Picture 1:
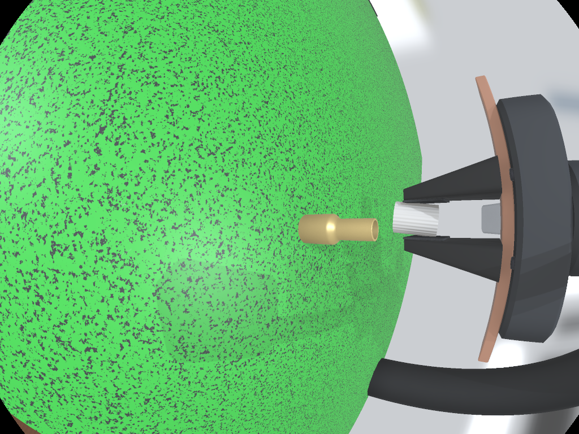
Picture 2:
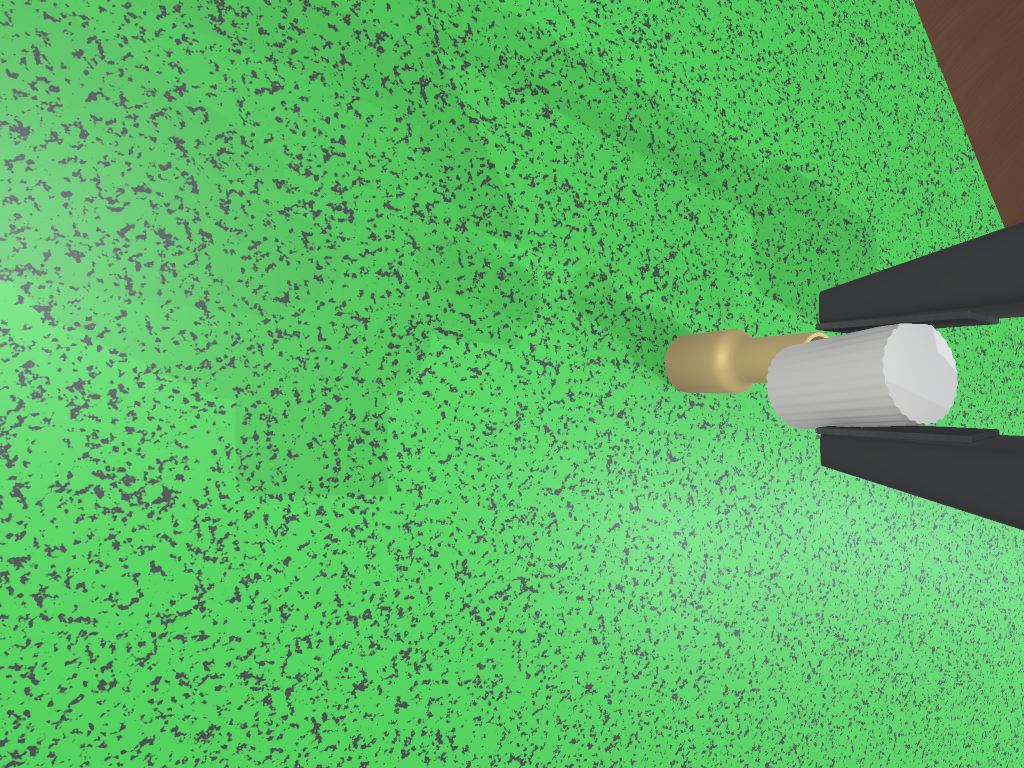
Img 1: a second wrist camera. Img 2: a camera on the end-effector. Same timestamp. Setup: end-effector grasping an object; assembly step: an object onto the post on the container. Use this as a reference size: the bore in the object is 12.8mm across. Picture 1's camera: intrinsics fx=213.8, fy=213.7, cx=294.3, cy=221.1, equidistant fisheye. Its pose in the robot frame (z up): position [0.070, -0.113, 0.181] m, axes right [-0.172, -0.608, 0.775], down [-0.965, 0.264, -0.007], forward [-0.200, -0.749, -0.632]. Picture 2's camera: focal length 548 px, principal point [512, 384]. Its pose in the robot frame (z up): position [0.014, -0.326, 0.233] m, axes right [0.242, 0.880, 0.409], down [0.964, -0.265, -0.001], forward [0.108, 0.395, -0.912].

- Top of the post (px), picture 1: [375, 229]
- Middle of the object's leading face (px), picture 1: [395, 216]
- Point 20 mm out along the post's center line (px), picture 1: [414, 230]
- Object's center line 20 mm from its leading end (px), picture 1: [429, 220]
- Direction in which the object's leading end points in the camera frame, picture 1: [-0.82, -0.10, 0.56]
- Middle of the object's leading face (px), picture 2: [799, 387]
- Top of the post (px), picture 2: [819, 357]
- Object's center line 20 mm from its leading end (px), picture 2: [895, 375]
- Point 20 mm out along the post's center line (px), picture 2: [914, 352]
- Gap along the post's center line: 7.1 mm
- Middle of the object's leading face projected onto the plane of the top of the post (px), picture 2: [770, 386]
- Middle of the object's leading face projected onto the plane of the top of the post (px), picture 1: [383, 217]
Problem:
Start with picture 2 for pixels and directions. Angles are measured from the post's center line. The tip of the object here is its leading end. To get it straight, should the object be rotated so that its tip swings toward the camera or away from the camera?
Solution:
Toward the camera
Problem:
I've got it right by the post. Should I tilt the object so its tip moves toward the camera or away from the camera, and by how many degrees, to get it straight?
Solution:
Tip toward the camera, 5°
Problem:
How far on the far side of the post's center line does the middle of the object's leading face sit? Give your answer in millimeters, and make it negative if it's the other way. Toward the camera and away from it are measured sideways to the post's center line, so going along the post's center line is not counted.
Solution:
-15.7
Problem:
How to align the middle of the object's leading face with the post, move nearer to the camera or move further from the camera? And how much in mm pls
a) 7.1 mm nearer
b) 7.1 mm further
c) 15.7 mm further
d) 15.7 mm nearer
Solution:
c
